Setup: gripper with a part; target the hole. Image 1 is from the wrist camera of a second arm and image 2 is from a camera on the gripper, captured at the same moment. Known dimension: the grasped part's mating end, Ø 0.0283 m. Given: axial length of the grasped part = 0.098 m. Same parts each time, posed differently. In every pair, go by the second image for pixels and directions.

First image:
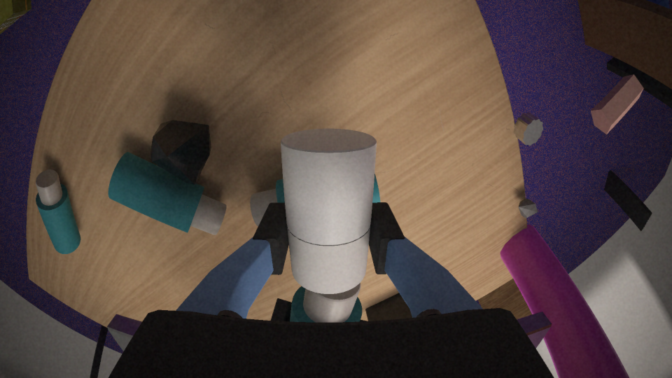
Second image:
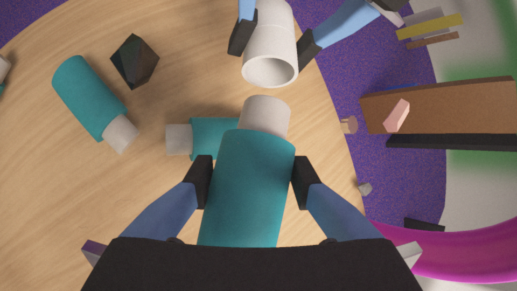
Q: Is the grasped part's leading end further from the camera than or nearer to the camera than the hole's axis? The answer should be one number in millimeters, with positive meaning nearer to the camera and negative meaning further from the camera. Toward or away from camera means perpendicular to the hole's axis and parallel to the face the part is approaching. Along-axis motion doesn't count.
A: -10.0

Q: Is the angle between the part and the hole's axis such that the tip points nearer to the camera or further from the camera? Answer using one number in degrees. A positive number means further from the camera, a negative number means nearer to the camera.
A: 1

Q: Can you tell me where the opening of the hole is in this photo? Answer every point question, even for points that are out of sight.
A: (269, 73)

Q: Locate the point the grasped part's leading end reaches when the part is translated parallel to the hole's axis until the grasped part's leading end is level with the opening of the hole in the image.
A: (267, 82)

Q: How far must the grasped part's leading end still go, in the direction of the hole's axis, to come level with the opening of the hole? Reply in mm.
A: 17.3 mm

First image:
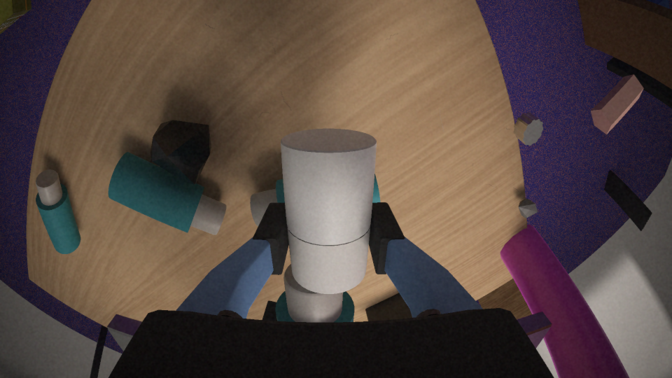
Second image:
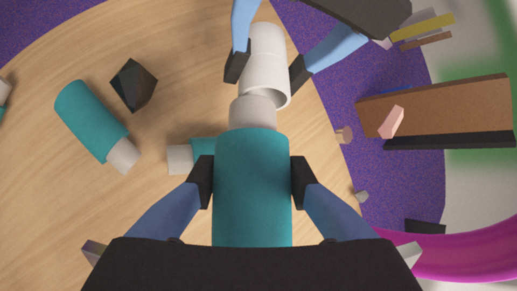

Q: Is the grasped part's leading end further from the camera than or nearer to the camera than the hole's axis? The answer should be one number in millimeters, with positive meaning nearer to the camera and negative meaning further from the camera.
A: 1.4

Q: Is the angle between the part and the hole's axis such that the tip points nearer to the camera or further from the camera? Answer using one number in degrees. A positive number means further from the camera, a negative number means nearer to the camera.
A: 2

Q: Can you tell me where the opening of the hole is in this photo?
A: (264, 100)

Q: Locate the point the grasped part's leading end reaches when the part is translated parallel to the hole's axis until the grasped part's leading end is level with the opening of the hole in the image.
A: (252, 99)

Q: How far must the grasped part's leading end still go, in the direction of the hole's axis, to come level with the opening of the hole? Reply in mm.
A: 5.3 mm

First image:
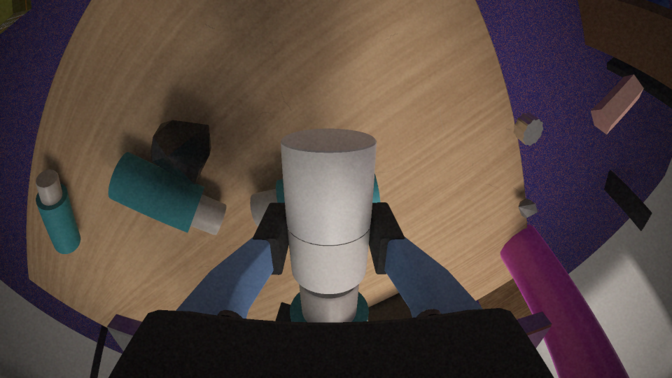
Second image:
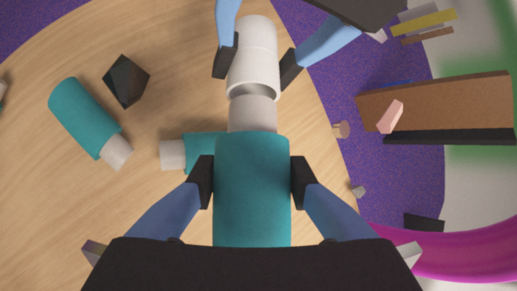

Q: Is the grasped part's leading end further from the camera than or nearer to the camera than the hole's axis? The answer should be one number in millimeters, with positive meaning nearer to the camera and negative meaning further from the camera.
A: 0.0

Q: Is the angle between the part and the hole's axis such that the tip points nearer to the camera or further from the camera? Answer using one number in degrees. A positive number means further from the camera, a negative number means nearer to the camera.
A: 0

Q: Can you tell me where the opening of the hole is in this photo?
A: (252, 95)

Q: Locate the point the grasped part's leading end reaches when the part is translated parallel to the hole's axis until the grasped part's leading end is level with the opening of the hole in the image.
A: (252, 95)

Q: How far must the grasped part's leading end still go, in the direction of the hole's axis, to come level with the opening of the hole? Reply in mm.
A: 6.5 mm

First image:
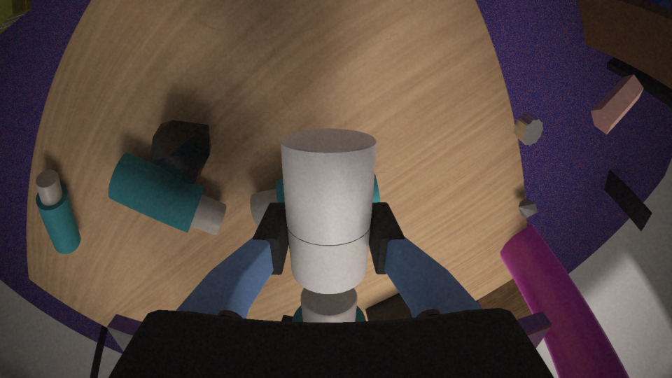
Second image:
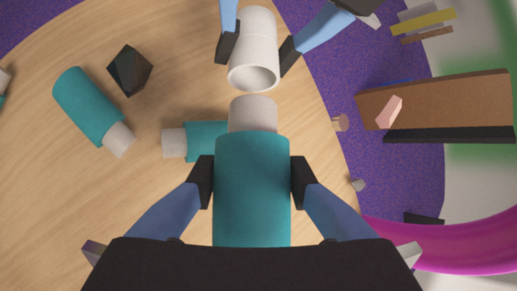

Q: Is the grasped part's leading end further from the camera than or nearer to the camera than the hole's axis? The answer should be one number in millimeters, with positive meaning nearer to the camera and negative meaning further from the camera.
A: 0.1

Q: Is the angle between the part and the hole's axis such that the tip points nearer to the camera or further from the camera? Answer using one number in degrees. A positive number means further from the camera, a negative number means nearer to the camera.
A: 0

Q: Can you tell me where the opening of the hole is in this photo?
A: (253, 79)

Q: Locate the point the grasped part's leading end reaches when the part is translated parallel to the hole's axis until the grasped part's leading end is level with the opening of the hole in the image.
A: (253, 79)

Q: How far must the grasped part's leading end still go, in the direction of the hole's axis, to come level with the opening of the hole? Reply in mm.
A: 18.5 mm

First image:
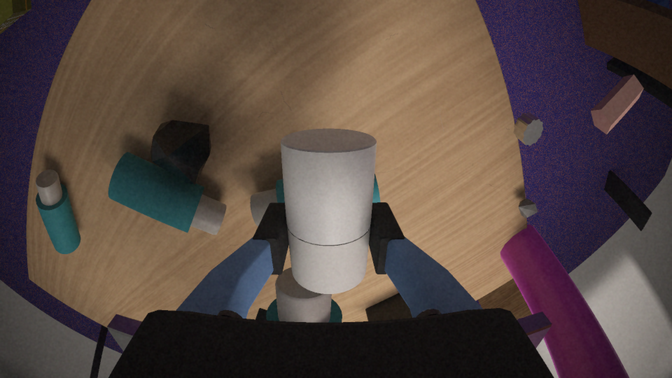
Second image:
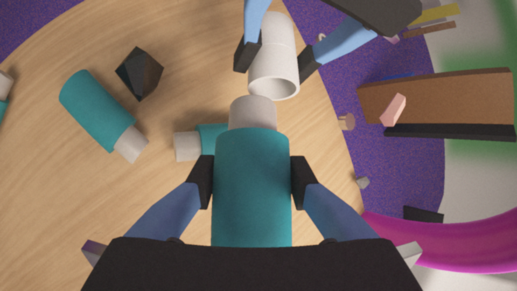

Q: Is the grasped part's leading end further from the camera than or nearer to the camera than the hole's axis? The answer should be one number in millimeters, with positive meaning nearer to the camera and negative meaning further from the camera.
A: 1.4

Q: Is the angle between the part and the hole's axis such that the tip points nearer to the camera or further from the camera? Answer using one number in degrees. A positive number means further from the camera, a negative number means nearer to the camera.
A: 7

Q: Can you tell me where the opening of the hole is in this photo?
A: (273, 89)

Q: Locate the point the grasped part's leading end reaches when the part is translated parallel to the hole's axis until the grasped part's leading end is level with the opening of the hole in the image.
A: (253, 88)

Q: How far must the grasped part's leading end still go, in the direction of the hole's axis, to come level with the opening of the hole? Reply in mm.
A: 12.7 mm
